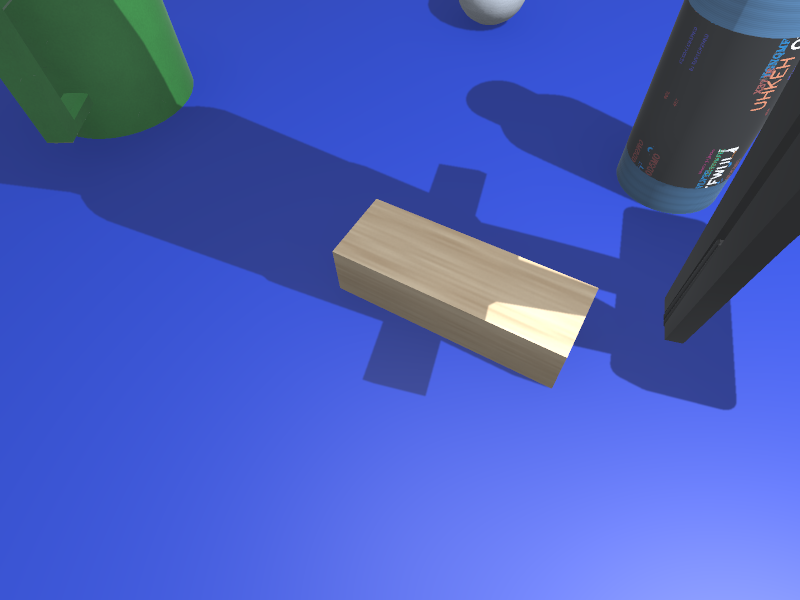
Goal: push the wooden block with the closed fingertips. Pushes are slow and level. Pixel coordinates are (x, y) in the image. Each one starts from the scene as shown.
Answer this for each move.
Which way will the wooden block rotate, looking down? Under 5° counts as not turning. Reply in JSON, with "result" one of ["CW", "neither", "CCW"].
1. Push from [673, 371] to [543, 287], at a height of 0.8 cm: {"result": "CCW"}
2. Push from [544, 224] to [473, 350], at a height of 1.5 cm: {"result": "CW"}
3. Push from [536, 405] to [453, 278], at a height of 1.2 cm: {"result": "CCW"}
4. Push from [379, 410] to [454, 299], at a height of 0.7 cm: {"result": "neither"}
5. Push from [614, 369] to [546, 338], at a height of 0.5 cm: {"result": "neither"}
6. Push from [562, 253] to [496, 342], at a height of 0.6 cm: {"result": "CW"}
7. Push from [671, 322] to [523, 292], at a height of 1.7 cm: {"result": "neither"}
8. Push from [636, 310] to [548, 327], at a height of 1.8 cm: {"result": "CW"}
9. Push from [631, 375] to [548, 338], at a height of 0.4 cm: {"result": "neither"}
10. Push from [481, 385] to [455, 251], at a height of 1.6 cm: {"result": "CCW"}
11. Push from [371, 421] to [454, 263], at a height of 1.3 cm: {"result": "CW"}
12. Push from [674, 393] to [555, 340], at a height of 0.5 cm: {"result": "neither"}
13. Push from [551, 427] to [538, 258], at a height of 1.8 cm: {"result": "CCW"}
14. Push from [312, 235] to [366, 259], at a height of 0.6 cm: {"result": "neither"}
